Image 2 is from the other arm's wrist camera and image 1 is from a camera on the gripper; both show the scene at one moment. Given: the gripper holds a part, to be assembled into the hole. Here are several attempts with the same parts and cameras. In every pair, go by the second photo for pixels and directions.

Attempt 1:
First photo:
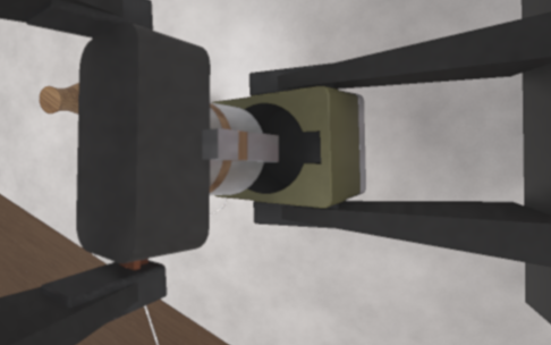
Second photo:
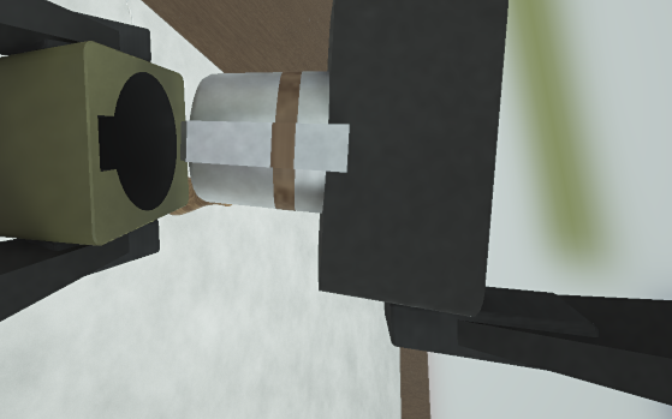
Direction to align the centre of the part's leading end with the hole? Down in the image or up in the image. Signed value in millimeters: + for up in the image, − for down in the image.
-0.2
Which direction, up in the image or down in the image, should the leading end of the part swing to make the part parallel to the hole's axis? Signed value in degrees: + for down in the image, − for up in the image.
4.8
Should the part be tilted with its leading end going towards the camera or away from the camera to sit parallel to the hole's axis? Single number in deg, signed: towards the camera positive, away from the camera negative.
-3.4

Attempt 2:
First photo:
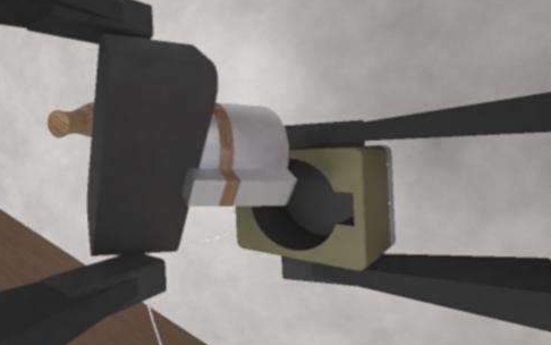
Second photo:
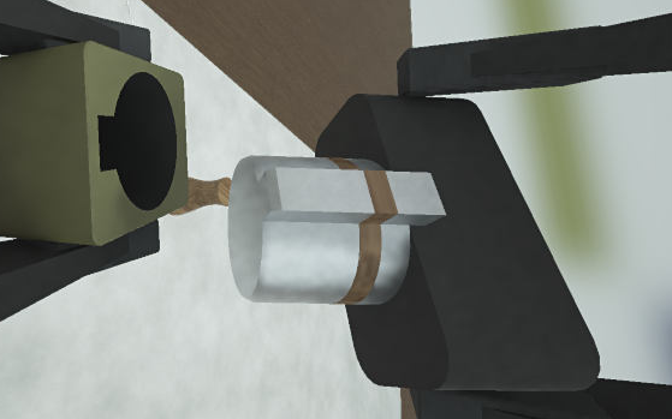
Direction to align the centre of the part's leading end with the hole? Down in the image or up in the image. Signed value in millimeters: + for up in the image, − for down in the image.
19.0
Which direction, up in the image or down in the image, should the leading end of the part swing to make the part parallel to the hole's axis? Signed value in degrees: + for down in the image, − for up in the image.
1.6
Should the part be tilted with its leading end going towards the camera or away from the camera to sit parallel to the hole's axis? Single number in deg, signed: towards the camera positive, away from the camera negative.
-27.8

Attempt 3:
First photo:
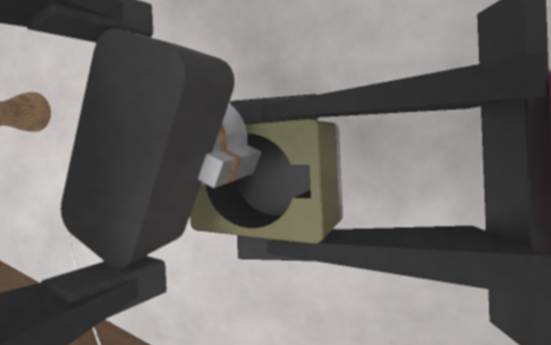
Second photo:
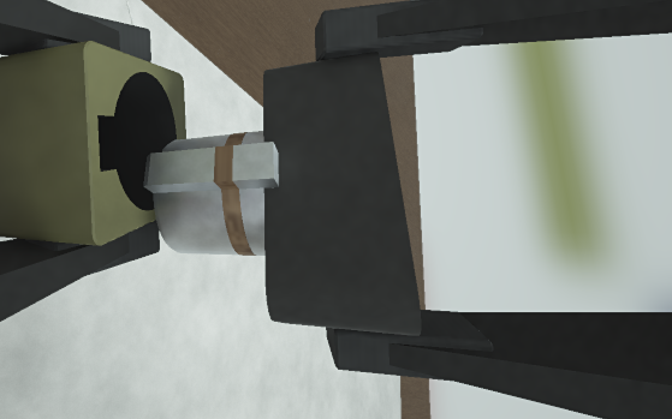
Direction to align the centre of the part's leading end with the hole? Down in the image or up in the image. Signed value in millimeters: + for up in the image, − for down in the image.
14.0
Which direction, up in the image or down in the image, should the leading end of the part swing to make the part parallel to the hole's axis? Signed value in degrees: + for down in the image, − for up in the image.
-3.3

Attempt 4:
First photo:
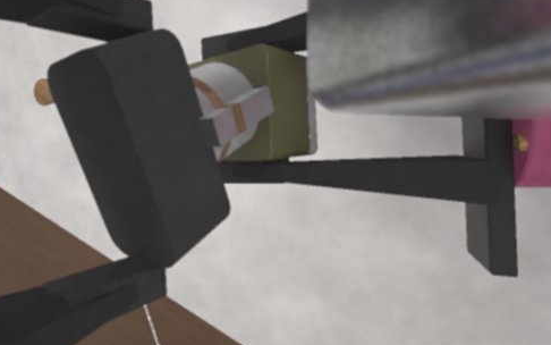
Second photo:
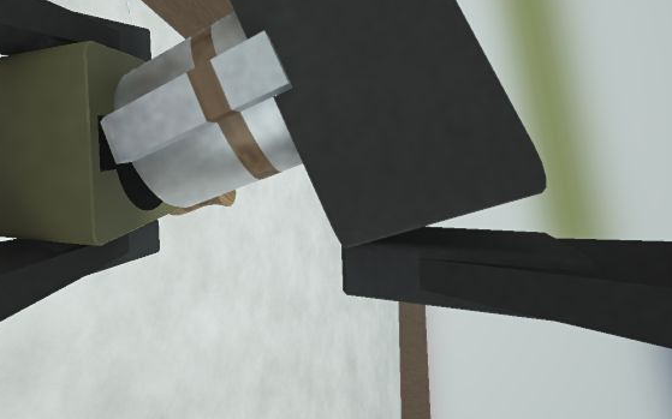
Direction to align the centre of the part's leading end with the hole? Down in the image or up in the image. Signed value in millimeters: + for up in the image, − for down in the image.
0.0
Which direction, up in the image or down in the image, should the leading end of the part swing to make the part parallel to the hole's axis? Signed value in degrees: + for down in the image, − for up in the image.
-21.0
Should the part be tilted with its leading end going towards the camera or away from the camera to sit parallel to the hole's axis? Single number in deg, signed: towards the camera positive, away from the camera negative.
-0.9

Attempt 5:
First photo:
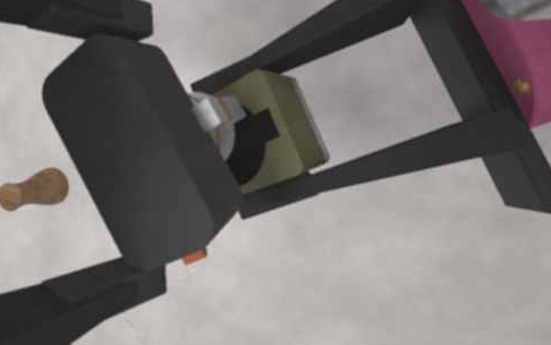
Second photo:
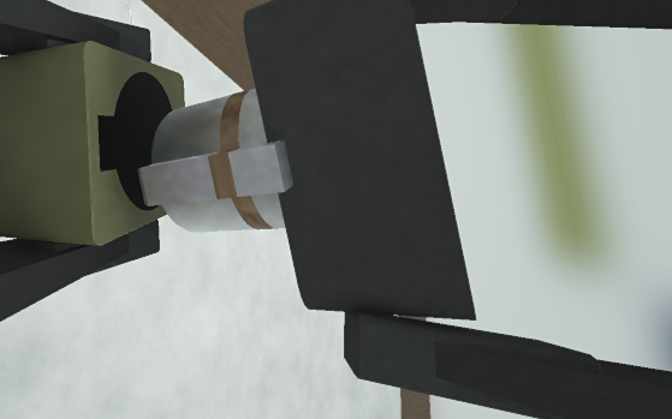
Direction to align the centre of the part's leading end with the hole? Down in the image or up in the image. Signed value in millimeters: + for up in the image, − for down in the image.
7.3
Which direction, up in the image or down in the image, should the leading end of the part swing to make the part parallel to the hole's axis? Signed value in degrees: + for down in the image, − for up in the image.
-7.7
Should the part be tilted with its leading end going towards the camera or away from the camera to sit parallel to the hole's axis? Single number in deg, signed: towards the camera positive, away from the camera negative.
9.6

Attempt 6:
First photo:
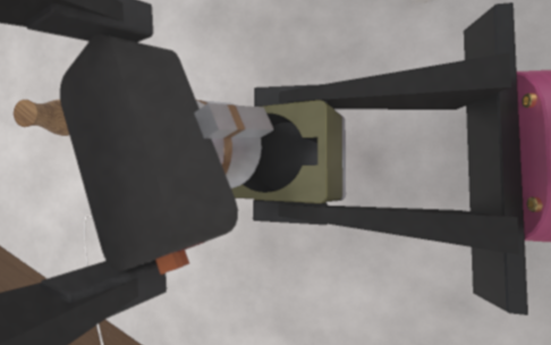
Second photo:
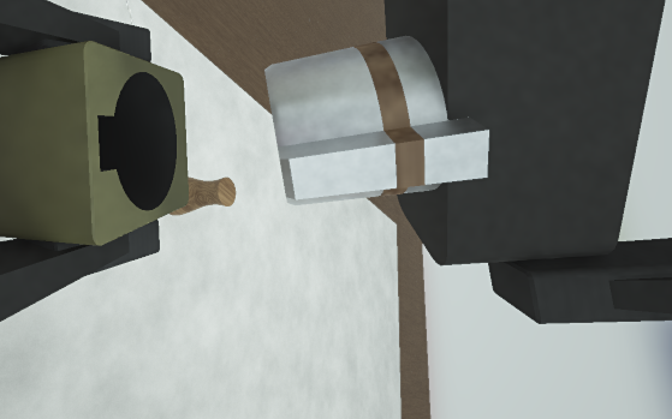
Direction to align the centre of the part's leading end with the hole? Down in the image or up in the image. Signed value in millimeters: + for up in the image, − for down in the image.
0.1
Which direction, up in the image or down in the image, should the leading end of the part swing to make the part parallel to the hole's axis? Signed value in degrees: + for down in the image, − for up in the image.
-7.1
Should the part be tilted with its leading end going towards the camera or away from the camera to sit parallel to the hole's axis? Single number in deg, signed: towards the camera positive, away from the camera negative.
-8.4
